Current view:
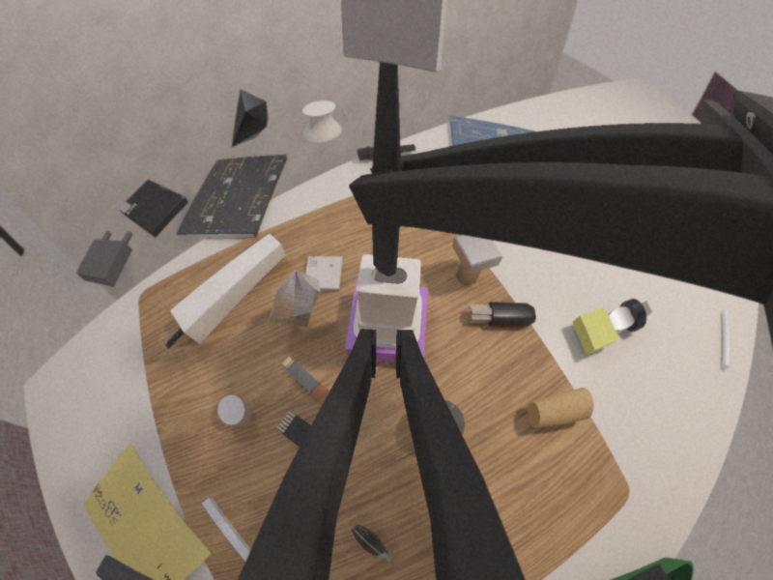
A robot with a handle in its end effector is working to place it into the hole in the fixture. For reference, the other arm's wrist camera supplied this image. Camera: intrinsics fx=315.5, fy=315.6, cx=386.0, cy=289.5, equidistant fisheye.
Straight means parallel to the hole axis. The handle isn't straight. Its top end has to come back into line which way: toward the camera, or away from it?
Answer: toward

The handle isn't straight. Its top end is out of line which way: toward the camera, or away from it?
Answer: away

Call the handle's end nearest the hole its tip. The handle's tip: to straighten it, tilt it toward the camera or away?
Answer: Away, by 5°.

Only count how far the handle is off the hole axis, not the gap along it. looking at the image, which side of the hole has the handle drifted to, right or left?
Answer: left

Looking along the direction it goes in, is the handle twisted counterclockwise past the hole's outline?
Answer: No.

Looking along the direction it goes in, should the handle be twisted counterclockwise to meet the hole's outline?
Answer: Yes.
